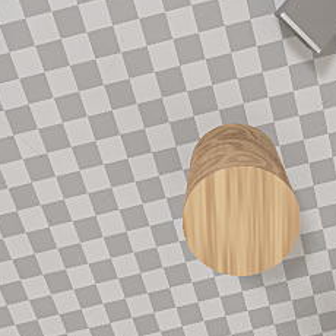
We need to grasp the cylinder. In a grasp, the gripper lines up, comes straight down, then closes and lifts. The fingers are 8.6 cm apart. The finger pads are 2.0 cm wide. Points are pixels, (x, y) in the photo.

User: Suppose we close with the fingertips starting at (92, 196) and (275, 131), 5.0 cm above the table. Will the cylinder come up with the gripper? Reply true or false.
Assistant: false
